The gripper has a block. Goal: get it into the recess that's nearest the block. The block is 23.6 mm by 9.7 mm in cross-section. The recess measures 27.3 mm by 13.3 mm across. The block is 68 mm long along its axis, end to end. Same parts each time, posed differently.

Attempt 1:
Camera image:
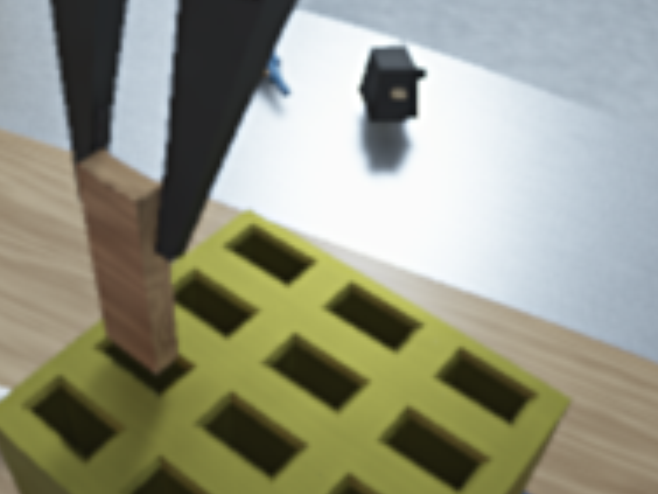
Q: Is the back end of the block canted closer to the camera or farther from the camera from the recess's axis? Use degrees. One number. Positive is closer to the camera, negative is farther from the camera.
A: 0
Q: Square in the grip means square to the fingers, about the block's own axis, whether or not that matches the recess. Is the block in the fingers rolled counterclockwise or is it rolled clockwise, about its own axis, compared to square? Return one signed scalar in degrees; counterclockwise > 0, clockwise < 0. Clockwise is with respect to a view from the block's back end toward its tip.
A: 0
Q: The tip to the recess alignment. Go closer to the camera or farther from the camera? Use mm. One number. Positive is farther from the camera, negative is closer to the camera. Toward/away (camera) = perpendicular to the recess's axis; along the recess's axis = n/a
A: 0.0
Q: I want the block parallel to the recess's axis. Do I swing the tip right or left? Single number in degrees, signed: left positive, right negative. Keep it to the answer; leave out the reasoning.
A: 0
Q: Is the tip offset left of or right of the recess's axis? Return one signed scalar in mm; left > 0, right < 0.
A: 0.0
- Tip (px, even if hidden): (142, 345)
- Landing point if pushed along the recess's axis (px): (143, 357)
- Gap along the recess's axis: 5.6 mm

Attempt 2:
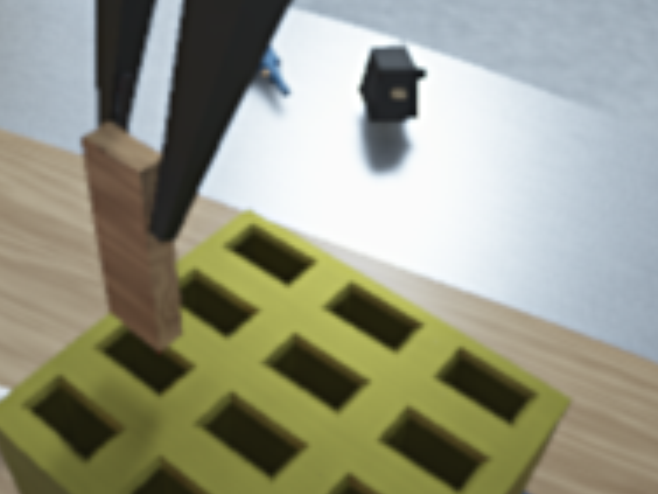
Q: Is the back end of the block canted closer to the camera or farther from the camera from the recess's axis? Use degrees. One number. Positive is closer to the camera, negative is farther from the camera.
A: 0
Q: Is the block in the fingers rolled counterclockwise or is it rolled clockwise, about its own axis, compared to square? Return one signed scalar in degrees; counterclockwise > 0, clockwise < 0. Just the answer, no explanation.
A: 15
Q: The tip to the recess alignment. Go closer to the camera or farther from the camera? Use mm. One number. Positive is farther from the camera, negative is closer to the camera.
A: -2.7
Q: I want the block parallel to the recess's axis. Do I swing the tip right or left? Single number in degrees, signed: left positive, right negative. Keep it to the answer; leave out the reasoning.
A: 0
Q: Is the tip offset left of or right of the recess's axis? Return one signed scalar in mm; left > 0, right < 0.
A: -2.1
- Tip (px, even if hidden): (145, 324)
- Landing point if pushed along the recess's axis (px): (149, 349)
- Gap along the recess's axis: 12.4 mm

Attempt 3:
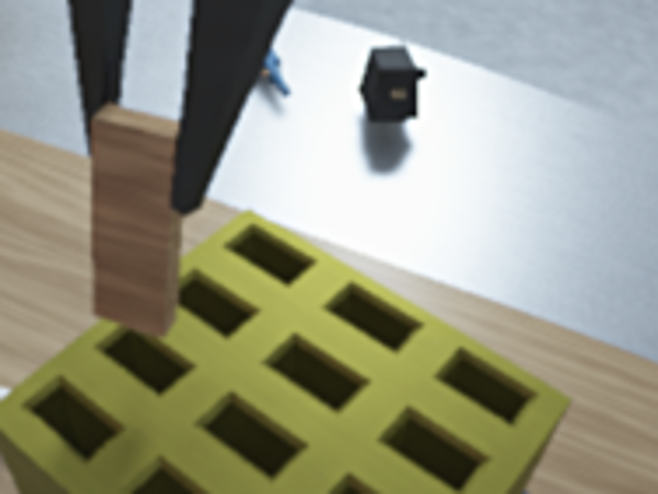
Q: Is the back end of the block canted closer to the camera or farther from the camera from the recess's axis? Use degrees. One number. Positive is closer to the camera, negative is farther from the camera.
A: -5
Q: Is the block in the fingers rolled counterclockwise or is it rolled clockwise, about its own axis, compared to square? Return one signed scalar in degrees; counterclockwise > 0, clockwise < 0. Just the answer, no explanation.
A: 22
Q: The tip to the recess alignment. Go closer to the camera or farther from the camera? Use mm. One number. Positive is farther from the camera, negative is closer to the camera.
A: -1.0
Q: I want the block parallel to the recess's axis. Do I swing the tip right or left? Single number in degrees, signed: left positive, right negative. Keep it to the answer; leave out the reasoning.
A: -7
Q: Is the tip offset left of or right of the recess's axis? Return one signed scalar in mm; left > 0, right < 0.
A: 0.8
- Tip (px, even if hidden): (135, 318)
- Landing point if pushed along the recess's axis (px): (140, 355)
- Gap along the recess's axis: 17.5 mm

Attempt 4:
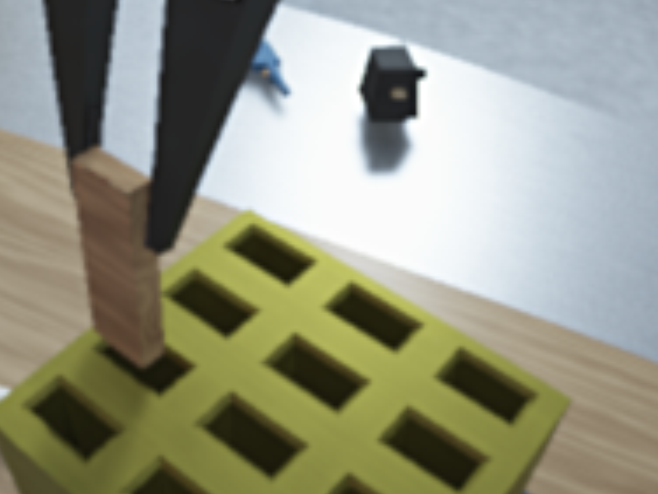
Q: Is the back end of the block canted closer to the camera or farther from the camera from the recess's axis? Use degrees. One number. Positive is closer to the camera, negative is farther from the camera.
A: -2
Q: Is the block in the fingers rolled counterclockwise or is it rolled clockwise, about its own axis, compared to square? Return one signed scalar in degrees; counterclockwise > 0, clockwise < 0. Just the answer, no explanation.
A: 0
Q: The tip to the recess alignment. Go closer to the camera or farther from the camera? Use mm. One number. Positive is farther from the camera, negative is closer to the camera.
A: -5.8
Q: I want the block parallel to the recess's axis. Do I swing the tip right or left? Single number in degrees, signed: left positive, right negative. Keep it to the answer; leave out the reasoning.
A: -2
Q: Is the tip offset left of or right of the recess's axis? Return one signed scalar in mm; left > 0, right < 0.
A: 4.0
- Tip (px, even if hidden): (128, 342)
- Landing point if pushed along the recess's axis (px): (129, 345)
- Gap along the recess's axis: 1.6 mm

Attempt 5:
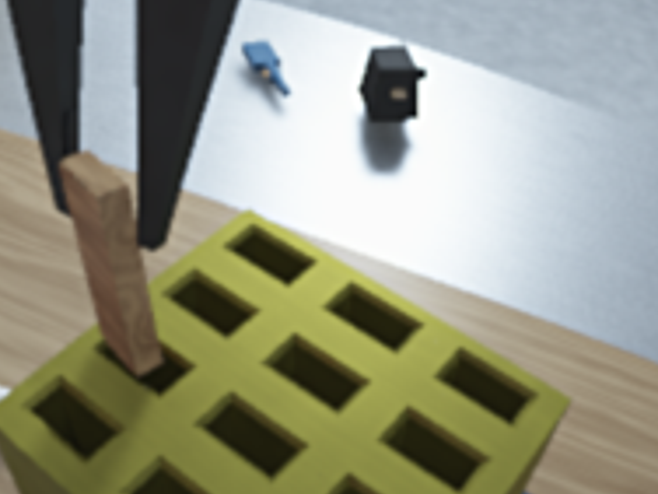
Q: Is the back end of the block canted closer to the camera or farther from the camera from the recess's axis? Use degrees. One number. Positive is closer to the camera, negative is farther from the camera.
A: -5
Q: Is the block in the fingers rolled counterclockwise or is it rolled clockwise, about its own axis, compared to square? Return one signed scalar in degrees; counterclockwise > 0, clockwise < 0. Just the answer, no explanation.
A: -19
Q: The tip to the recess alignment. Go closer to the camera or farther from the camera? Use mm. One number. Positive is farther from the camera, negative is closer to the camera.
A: -3.1
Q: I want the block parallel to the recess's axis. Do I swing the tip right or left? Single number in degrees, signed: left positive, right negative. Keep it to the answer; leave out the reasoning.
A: 3
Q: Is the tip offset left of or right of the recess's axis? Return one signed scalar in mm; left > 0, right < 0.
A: 3.5
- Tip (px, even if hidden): (131, 349)
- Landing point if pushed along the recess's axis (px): (131, 351)
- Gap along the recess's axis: 1.2 mm

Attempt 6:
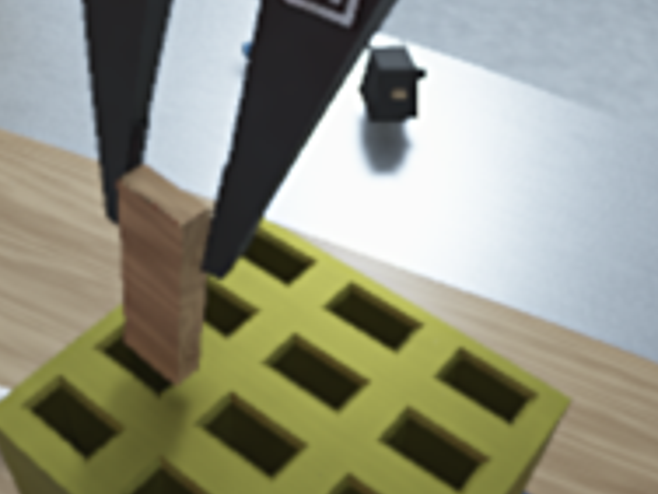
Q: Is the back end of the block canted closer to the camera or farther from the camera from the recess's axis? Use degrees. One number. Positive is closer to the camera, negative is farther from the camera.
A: 4
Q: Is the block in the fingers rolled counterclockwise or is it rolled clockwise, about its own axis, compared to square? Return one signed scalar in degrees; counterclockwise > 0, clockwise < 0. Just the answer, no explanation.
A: -10
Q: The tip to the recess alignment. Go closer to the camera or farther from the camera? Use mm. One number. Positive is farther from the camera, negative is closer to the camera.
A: 5.3
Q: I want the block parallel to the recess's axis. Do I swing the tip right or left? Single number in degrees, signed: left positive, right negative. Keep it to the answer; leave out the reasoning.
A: -4
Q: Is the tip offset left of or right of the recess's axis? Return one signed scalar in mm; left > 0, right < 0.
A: -5.7
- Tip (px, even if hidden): (161, 355)
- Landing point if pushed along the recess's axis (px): (163, 367)
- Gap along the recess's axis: 5.9 mm

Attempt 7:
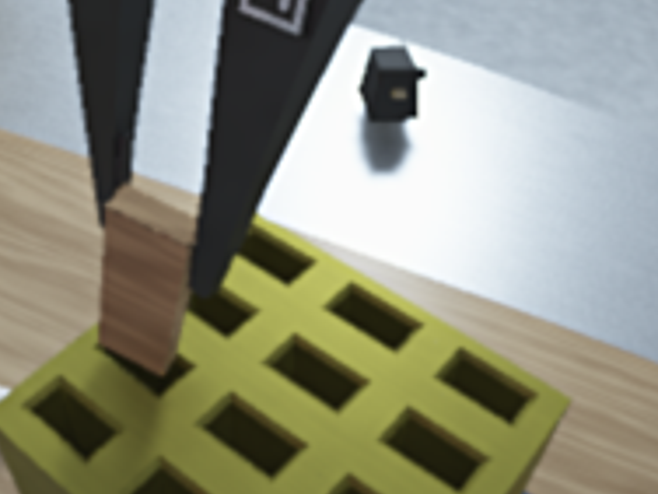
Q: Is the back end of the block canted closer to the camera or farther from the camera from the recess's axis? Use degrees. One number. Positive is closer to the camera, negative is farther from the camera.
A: 12
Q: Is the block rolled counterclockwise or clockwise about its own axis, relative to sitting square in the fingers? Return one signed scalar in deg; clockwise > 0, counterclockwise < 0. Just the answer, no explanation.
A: -17
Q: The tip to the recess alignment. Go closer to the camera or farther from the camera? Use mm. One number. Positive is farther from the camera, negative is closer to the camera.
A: -1.5
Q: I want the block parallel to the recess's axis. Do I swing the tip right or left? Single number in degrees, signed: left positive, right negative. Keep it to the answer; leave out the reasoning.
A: -8
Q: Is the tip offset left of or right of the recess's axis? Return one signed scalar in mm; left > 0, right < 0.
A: 1.5
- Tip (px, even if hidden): (137, 348)
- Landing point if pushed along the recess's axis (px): (138, 354)
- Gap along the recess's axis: 3.1 mm

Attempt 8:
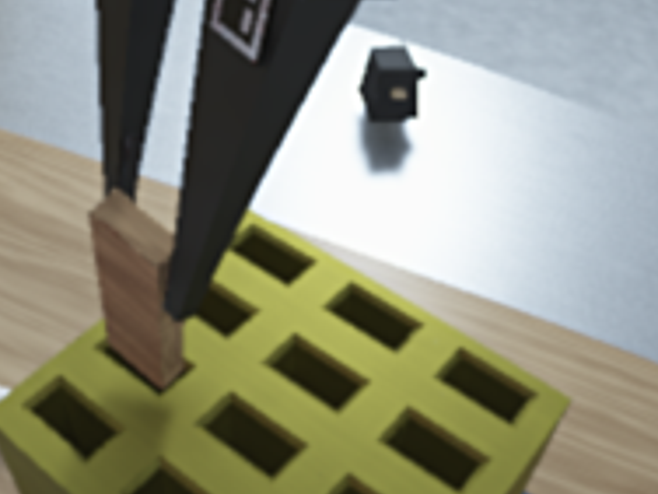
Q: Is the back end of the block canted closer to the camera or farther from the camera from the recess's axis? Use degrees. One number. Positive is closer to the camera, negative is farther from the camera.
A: 13
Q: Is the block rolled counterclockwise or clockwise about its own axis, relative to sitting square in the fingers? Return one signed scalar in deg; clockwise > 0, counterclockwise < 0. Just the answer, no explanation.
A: -18
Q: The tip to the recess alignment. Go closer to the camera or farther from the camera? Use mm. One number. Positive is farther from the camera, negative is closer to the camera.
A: 5.8
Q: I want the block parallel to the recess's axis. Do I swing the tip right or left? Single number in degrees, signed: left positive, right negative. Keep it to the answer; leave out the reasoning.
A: -2
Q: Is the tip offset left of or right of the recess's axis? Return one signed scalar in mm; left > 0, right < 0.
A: -0.6
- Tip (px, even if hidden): (145, 355)
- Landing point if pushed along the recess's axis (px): (147, 370)
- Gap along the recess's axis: 7.6 mm
